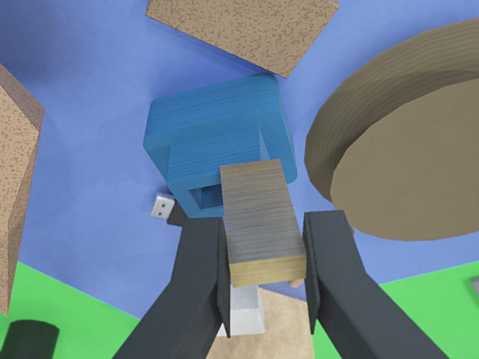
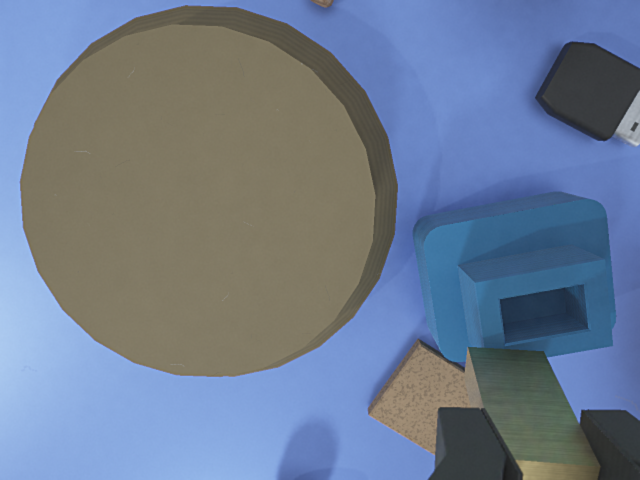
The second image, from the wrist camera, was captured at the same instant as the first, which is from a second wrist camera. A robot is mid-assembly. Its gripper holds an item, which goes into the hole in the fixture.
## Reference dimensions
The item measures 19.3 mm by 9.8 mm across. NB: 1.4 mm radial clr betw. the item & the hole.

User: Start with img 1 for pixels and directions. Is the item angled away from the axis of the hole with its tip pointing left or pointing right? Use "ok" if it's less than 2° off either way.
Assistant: Left

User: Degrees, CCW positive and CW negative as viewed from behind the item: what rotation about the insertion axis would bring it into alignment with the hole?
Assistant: 12°

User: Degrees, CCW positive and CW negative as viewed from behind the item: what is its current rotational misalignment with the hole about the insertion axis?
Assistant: -12°

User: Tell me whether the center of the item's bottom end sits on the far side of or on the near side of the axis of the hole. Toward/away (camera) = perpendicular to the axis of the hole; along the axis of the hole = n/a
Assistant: Near side

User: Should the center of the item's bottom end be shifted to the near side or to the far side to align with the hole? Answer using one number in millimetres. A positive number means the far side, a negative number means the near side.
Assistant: 14.1

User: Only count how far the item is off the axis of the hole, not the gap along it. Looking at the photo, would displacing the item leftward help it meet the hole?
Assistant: Yes

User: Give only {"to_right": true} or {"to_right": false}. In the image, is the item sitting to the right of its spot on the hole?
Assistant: {"to_right": true}

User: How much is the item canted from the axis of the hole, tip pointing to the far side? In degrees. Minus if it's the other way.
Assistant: 11
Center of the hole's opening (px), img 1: (223, 195)
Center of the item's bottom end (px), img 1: (250, 174)
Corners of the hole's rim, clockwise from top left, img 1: (187, 191), (248, 179), (257, 200), (200, 210)
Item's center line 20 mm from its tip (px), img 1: (258, 216)
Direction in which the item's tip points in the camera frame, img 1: [-0.09, -0.63, 0.77]
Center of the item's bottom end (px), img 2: (503, 364)
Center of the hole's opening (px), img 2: (545, 314)
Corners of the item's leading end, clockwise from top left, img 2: (467, 346), (543, 351), (538, 382), (464, 377)
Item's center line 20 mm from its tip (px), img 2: (520, 414)
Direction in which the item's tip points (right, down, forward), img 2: [0.10, -0.37, 0.92]
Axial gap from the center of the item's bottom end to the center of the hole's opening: 2.0 mm
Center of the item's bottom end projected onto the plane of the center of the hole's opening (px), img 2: (500, 361)
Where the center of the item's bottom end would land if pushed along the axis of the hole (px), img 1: (250, 169)

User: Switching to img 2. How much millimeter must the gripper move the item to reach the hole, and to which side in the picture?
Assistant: 10.8 mm to the right

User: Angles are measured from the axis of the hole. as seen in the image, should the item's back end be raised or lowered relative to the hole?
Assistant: it should be raised.

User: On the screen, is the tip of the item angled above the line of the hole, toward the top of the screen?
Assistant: Yes
